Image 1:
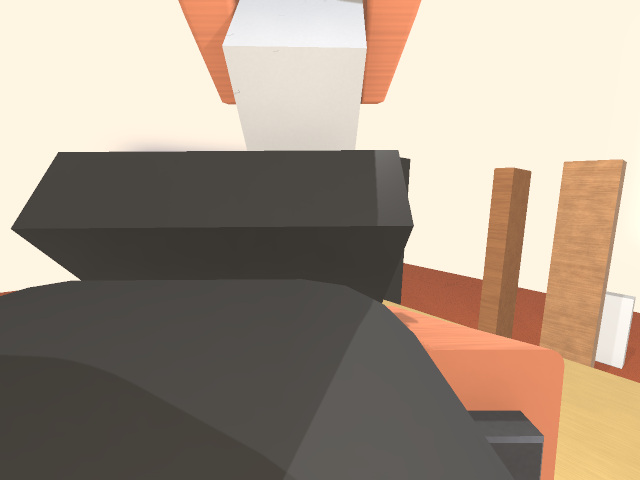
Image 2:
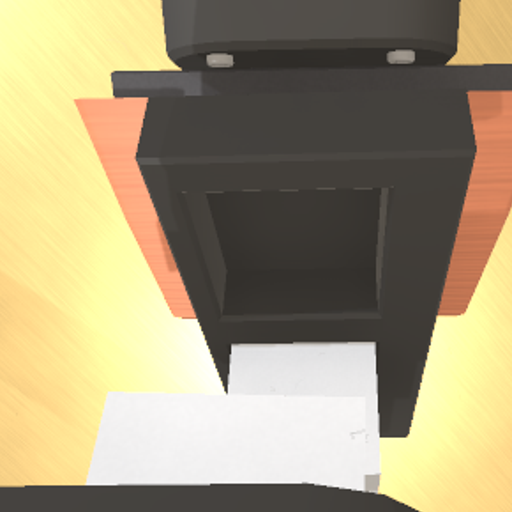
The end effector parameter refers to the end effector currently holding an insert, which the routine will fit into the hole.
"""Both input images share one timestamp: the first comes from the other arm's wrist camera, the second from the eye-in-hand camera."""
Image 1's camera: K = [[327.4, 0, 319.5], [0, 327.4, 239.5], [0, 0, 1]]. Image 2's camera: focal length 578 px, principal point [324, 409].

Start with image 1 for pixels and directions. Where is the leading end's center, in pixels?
[298, 110]
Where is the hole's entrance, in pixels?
[271, 234]
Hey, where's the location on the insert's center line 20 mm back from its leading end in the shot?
[302, 72]
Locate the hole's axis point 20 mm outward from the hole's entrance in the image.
[277, 171]
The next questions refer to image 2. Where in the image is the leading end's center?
[253, 446]
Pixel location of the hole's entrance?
[293, 264]
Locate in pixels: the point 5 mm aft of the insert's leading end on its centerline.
[250, 475]
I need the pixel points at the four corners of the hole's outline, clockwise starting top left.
[183, 196], [388, 192], [378, 316], [221, 318]
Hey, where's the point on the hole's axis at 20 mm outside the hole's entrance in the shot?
[290, 349]
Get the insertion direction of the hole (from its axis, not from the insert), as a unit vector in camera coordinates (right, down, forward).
[0.00, -0.89, 0.45]
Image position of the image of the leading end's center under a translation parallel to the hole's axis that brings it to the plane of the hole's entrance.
[265, 252]
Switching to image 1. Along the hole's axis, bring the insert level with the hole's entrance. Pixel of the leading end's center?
[293, 225]
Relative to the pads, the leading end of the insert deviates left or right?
left
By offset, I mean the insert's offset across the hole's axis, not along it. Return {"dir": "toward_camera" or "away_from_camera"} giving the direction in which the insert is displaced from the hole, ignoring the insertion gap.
{"dir": "toward_camera"}
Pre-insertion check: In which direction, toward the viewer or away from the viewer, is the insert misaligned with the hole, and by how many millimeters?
Toward the viewer, 4.1 mm
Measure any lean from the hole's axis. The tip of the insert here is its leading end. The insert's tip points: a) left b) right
a
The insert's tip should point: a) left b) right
b
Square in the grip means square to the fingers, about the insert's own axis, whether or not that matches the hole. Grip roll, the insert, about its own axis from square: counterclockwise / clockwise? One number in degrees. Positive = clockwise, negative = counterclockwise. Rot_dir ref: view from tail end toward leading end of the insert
0
